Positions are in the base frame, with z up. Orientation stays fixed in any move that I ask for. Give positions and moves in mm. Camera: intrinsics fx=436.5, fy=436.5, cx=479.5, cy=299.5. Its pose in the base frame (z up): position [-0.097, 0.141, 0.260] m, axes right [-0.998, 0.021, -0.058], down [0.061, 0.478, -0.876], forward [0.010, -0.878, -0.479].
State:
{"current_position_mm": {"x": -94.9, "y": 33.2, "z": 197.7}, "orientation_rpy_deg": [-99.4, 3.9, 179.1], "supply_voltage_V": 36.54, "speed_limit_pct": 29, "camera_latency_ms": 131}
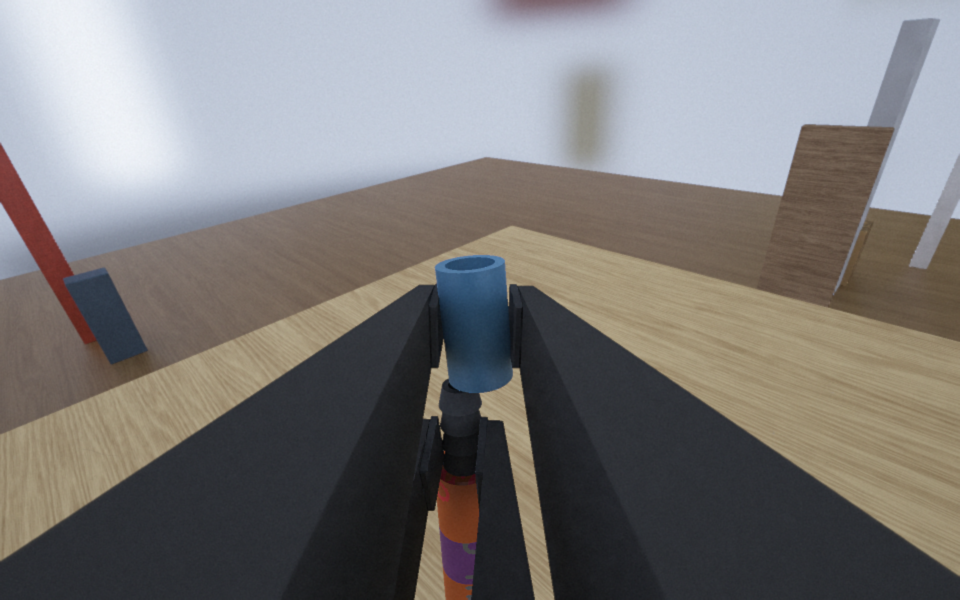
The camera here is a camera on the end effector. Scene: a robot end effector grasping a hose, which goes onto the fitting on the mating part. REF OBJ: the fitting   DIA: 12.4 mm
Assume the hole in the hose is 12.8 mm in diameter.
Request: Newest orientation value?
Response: [-99.4, 3.9, 179.1]

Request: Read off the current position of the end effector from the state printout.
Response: {"x": -94.9, "y": 33.2, "z": 197.7}

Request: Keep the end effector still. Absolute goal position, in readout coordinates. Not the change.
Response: {"x": -94.9, "y": 33.2, "z": 197.7}
